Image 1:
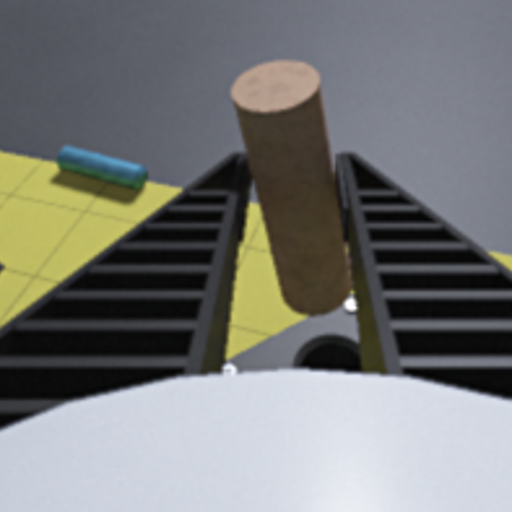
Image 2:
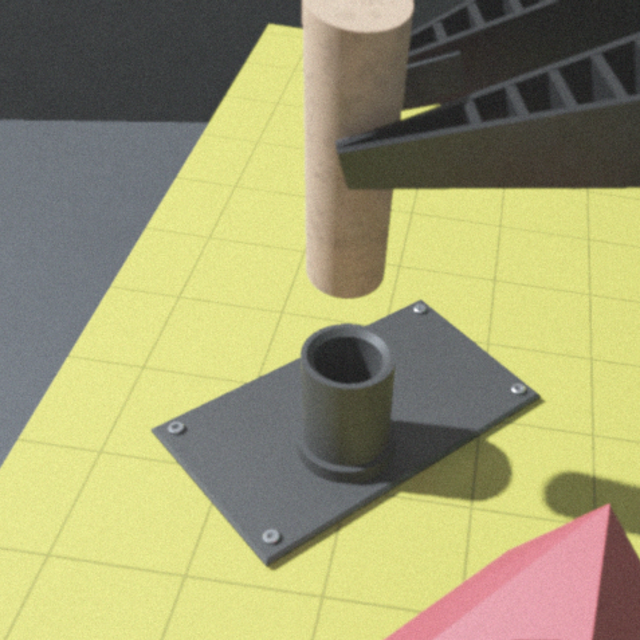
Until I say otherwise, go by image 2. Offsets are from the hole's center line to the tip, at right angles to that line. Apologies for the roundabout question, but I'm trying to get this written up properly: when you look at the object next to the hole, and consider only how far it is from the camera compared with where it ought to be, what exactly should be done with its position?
Move it farther from the camera
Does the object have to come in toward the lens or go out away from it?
out
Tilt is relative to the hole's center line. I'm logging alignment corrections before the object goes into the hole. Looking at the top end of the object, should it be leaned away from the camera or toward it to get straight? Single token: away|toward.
away
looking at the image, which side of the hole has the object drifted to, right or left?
left
